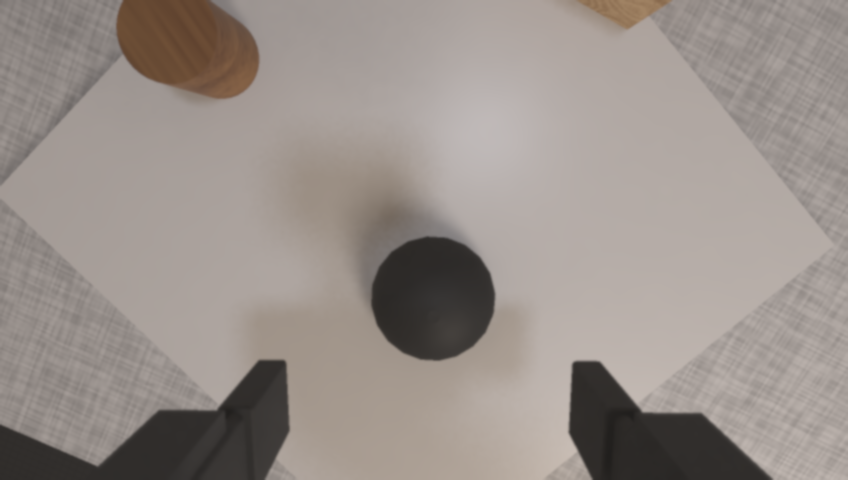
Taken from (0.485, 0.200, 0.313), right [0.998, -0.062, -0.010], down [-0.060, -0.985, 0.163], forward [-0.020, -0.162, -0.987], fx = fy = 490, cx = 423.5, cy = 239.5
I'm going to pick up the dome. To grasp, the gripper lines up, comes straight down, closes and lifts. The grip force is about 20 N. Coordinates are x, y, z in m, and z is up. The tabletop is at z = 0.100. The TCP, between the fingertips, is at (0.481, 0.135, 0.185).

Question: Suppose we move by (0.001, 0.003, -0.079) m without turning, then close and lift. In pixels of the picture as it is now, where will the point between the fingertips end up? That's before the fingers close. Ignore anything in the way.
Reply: (431, 304)

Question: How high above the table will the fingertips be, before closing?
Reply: 0.006 m

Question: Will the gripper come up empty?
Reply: No.
